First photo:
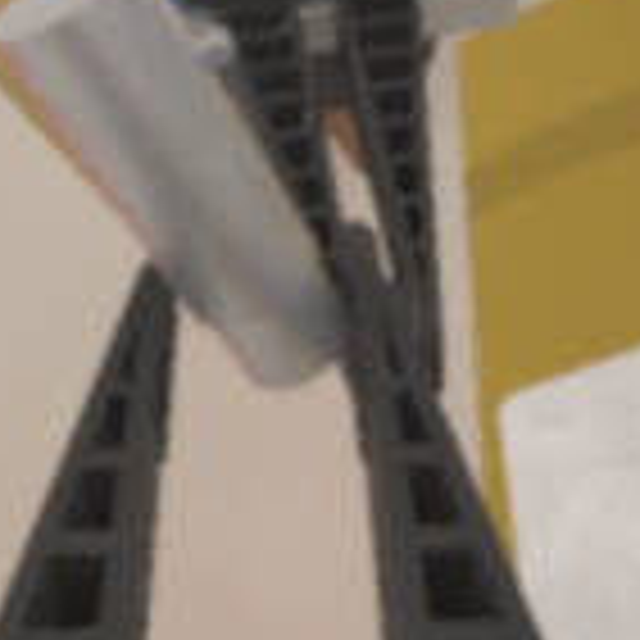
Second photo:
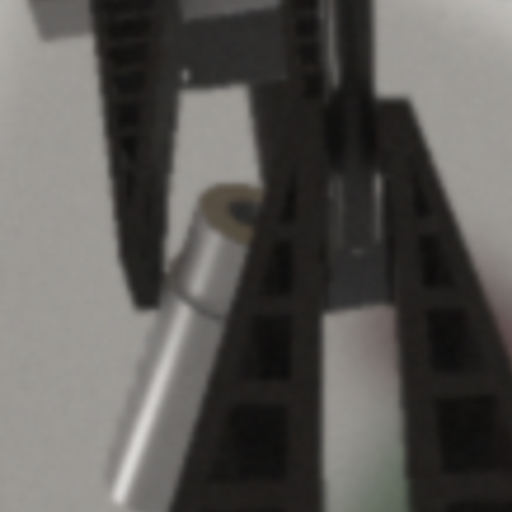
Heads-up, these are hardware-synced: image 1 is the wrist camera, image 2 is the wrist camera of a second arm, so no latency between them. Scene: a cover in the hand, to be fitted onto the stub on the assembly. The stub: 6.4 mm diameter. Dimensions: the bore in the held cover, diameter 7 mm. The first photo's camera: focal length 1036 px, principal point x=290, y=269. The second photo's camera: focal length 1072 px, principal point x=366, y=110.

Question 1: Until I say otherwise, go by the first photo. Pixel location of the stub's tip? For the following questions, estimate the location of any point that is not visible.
x=395, y=291
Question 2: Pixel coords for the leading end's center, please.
x=298, y=347
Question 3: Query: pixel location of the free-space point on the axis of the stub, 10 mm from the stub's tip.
x=393, y=236
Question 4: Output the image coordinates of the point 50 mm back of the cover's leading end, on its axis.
x=93, y=35
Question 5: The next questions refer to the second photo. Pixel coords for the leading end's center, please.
x=250, y=213
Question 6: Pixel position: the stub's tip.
x=356, y=244
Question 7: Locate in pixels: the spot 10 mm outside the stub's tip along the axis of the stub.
x=358, y=301
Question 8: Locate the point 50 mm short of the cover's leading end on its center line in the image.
x=165, y=450
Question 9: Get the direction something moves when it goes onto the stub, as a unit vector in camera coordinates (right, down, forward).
[-0.02, -0.86, -0.52]
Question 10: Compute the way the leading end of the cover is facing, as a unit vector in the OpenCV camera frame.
[0.33, -0.83, -0.44]
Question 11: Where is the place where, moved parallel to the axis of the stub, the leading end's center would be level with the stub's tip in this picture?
x=248, y=193
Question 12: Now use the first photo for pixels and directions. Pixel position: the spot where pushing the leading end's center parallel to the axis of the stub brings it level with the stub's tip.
x=300, y=366
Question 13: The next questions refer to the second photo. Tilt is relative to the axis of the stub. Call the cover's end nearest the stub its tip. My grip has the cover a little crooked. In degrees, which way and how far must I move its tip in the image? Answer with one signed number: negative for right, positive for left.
21°
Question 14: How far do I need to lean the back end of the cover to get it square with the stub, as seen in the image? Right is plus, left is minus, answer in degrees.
21°
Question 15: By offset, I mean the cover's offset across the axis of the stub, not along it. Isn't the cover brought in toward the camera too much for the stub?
No
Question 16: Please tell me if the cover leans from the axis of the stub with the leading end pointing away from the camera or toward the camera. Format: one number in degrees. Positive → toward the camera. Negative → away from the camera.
-1
